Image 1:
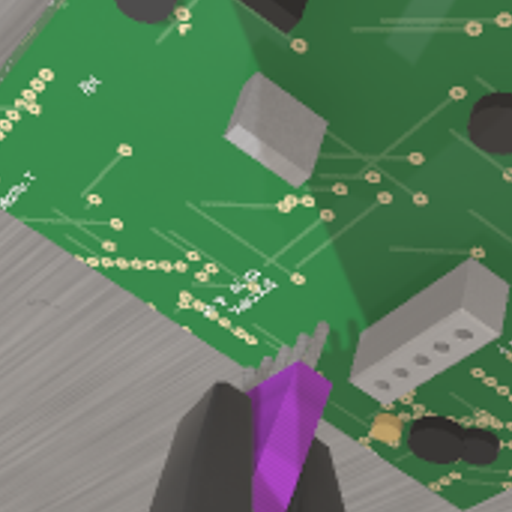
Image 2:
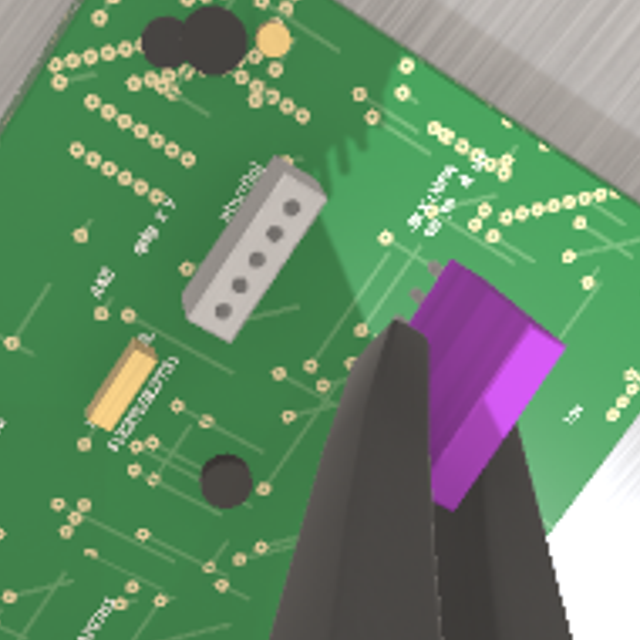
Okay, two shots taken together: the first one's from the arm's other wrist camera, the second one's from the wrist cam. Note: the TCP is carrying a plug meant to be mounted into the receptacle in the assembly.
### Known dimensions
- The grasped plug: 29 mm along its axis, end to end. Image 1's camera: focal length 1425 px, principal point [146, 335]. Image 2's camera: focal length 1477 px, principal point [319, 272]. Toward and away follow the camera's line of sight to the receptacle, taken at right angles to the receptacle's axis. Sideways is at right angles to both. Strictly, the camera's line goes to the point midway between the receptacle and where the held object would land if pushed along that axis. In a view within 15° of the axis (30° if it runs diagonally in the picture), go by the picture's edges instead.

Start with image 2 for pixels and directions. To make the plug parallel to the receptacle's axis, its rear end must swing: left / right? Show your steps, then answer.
Tip at [397, 320]
20 mm back along its center line: [458, 384]
If it were straight, that would be at [442, 395]
The difference has a component of 18.8 px right
At about 10.4 px/mm, that's 18.8 / 10.4 = 1.8 mm
Its rear end leans asin(1.8 / 20) = 5° that way, so its tip points left
=> left
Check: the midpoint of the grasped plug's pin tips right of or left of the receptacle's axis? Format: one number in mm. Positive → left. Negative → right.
-10.8
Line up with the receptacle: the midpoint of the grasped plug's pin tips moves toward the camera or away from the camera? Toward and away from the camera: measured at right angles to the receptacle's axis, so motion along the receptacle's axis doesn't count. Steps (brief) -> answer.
Image 2: tip at [397, 320], receptacle at [257, 260]
Image 1: tip at [286, 349], receptacle at [421, 361]
Let g be the gap along the axis, d the offset away from image 2's camera, and s the offset to the right in image 2
s ≈ 10.8 mm
In image 2 it looks 11.7 mm out along the axis: 0.35 g + 0.93 d - 0.09 s = 11.7
In image 1 it looks 1.8 mm out along the axis: 0.76 g - 0.58 d + 0.29 s = 1.8
Solving: g = 6.7 mm, d = 11.1 mm
=> toward
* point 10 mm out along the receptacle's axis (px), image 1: [406, 429]
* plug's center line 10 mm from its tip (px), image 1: [258, 419]
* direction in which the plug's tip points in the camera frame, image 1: [0.36, -0.75, 0.56]
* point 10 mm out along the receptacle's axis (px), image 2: [269, 291]
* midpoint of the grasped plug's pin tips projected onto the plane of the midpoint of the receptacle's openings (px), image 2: [385, 299]
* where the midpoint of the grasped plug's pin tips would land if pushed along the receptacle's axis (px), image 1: [299, 305]
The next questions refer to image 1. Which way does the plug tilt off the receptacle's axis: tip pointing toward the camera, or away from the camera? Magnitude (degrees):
toward, 3 degrees
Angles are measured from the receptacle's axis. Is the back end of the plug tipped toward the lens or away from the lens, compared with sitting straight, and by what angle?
Away from the lens, 3°
